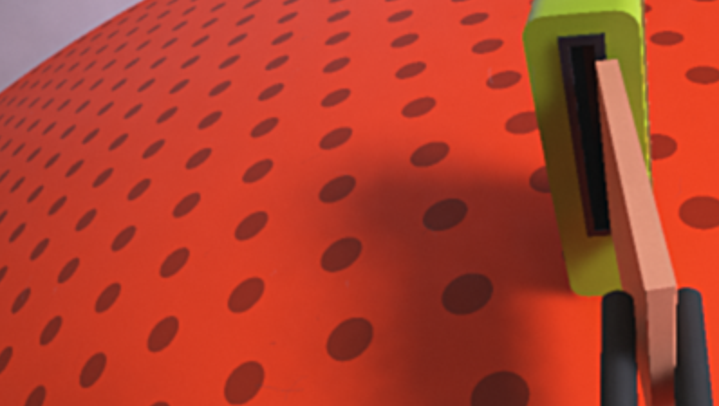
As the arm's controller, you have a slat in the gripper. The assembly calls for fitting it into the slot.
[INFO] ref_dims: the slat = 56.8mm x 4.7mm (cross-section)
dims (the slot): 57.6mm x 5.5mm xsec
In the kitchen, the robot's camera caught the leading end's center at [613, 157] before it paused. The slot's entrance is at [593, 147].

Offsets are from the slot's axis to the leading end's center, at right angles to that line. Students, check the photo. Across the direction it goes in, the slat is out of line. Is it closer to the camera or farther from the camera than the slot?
Farther

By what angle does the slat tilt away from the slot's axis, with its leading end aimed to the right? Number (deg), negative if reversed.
-8

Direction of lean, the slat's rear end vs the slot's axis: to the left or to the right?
right

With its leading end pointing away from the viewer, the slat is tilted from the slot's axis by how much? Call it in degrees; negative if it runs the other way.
-1

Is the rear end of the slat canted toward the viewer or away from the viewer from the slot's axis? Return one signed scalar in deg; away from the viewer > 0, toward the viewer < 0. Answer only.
1

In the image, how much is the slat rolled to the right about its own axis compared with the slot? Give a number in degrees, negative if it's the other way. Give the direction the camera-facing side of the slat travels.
1
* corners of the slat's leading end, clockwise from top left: [595, 61], [617, 58], [628, 233], [611, 236]
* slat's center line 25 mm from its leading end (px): [628, 227]
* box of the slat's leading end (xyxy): [595, 58, 628, 236]
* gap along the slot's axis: 1.4 mm
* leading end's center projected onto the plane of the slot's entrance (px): [613, 153]
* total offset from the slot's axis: 5.3 mm
